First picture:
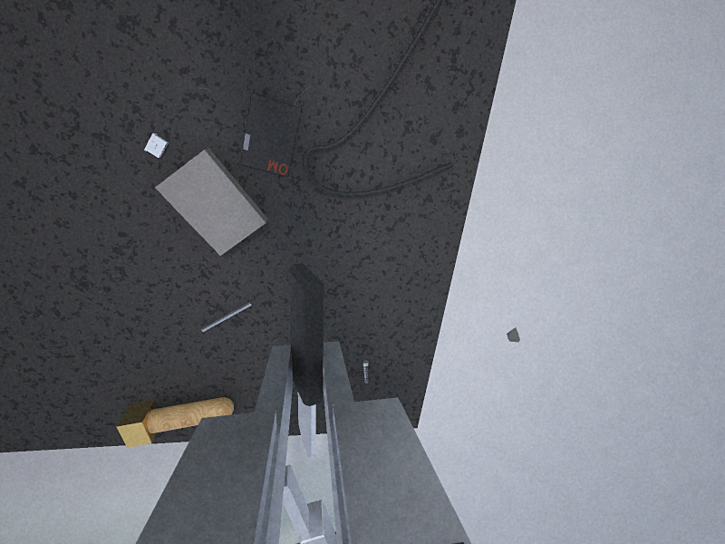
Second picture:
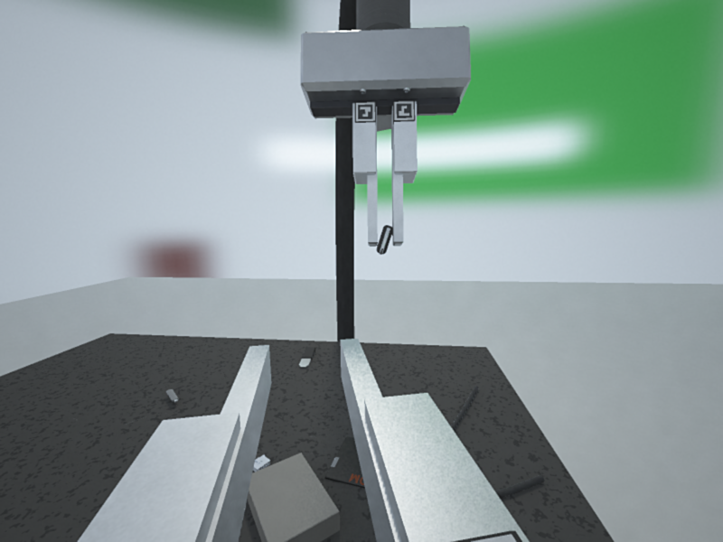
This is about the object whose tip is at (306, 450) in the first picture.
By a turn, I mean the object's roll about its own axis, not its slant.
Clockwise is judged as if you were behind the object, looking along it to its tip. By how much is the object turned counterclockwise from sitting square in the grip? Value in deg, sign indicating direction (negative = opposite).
18.0
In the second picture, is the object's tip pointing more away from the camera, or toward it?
Toward
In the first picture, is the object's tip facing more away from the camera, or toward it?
Away
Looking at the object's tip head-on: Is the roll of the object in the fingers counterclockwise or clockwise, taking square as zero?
Clockwise
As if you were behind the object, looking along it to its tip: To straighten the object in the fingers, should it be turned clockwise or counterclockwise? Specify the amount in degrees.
Clockwise, 18.0°
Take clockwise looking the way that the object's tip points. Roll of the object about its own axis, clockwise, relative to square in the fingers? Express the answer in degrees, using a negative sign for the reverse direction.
-18.0
